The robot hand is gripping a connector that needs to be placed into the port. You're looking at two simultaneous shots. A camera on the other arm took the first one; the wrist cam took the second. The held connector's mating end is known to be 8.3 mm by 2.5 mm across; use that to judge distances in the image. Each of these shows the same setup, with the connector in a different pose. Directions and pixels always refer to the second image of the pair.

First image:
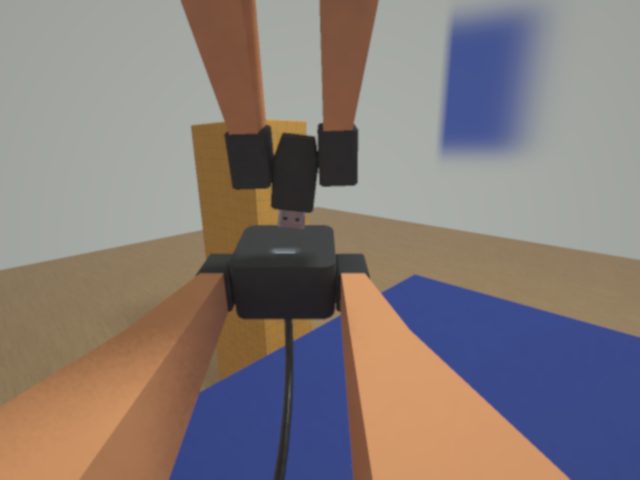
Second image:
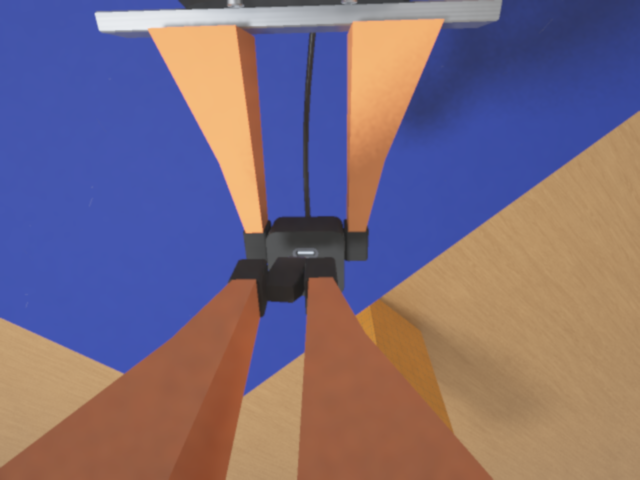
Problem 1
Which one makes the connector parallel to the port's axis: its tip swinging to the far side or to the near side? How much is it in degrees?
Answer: 0°
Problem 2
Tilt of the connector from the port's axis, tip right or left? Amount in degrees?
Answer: Right, 7°
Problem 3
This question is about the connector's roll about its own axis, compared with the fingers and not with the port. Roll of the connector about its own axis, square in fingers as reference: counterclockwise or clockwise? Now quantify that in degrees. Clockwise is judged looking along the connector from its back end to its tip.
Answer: 0°
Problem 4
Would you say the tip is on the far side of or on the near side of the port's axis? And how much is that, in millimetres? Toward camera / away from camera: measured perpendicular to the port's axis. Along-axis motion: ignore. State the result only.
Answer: Near side, 1.4 mm
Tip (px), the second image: (297, 259)
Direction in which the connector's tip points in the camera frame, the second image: [0.14, -0.36, 0.92]

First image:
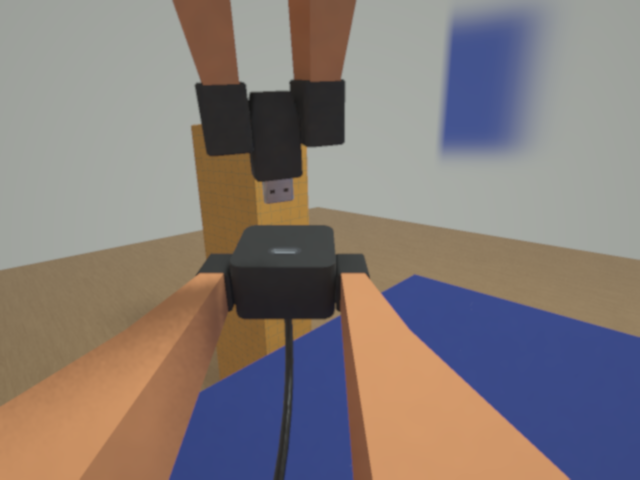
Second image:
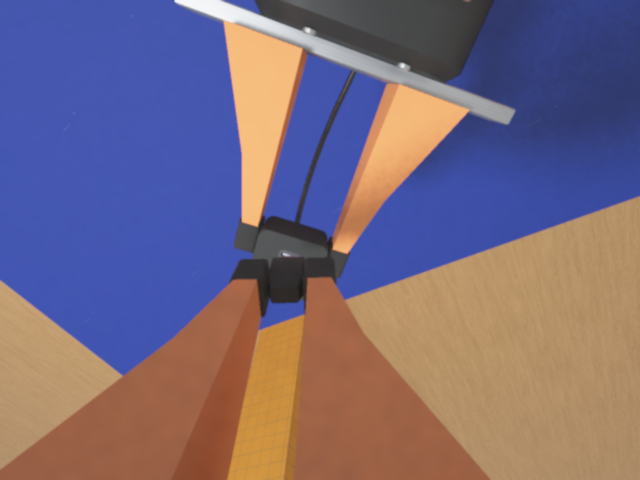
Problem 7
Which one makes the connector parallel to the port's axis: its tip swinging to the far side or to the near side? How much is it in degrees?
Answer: 0°
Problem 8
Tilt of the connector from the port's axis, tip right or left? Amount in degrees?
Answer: Left, 1°
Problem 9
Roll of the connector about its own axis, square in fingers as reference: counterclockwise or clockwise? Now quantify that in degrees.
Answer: 0°
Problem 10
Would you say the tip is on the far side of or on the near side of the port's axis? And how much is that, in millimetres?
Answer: Near side, 9.5 mm
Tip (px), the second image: (290, 258)
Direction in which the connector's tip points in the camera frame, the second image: [-0.01, -0.38, 0.92]

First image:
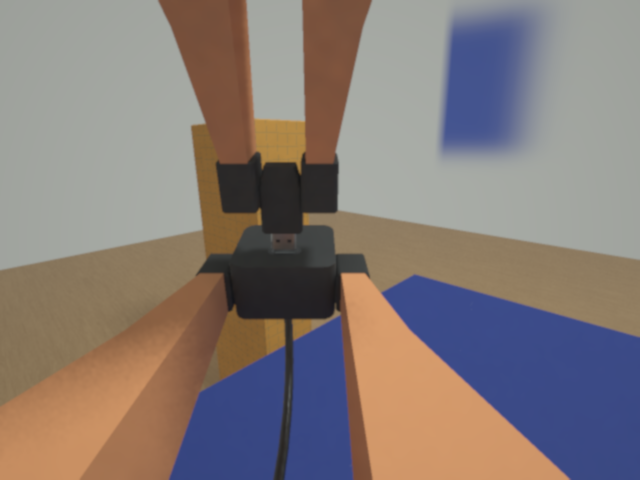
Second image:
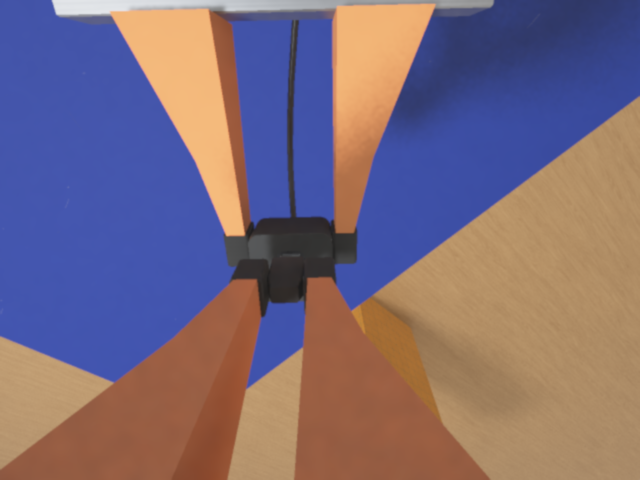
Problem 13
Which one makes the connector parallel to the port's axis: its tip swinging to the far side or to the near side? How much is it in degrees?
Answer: 0°
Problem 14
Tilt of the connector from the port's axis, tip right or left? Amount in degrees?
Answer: 0°
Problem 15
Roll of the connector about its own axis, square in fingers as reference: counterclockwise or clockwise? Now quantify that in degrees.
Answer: 0°
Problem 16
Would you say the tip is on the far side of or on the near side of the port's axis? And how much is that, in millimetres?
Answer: 0.0 mm
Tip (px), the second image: (290, 258)
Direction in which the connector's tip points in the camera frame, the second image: [-0.01, -0.38, 0.92]

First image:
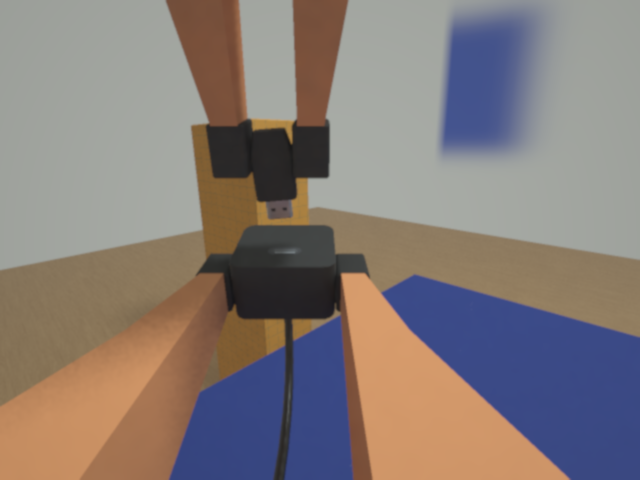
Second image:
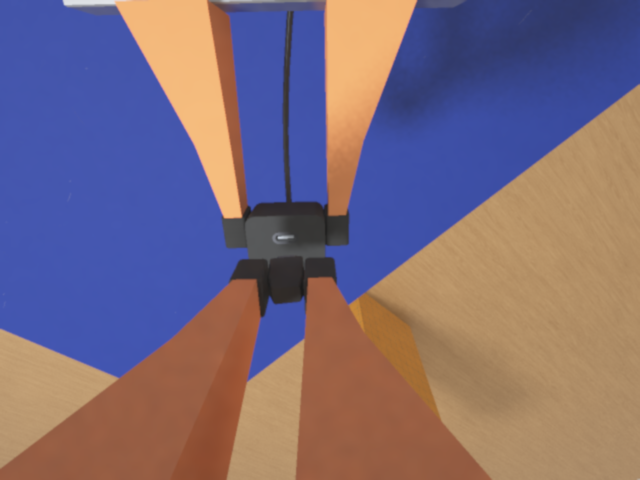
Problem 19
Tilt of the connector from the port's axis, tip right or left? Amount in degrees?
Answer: Left, 4°
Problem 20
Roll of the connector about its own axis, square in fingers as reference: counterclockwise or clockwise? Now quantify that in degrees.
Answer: Counterclockwise, 2°
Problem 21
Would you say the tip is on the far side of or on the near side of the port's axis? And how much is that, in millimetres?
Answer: Far side, 4.0 mm
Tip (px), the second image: (287, 258)
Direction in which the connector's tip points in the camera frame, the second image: [-0.08, -0.38, 0.92]

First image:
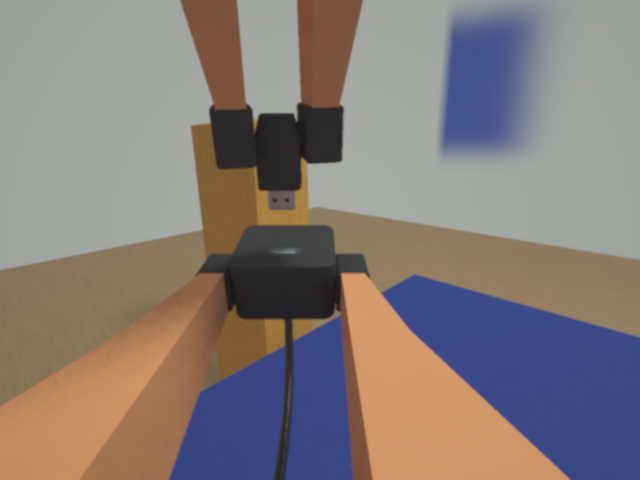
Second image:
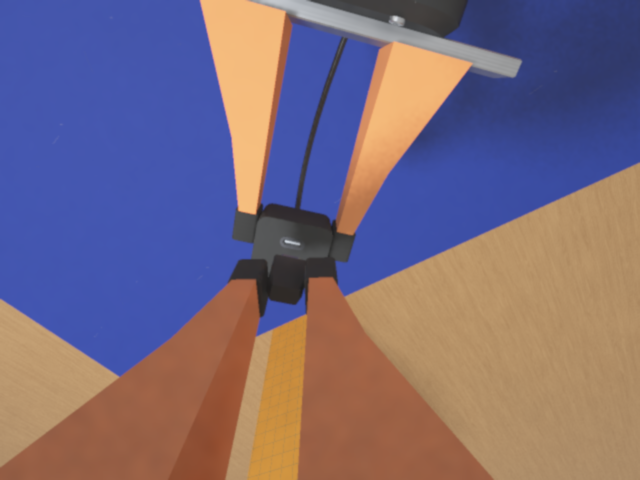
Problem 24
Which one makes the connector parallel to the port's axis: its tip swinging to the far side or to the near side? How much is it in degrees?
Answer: 0°
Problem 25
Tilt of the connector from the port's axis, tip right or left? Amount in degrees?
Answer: 0°
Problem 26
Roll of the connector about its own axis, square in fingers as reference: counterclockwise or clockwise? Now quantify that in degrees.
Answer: Clockwise, 14°
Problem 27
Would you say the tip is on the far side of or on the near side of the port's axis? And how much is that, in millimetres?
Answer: 0.0 mm
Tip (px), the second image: (290, 258)
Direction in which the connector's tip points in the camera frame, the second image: [-0.01, -0.38, 0.92]

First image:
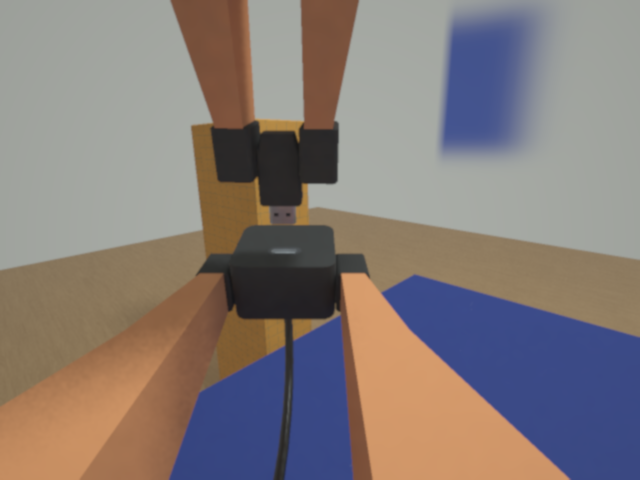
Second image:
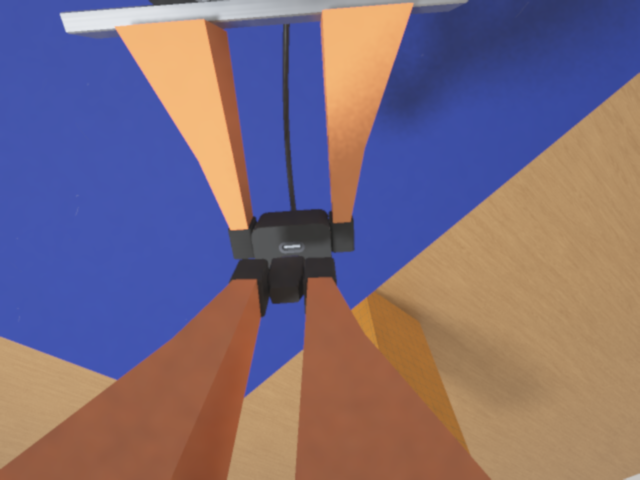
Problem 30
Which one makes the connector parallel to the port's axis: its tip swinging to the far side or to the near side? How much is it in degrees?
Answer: 0°
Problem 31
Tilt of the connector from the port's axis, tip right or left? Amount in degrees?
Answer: 0°
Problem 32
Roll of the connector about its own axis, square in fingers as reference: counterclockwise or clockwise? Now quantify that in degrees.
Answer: Counterclockwise, 3°
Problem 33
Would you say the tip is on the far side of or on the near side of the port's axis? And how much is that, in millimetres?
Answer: Far side, 0.2 mm
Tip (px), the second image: (290, 257)
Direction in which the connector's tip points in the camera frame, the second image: [-0.02, -0.39, 0.92]
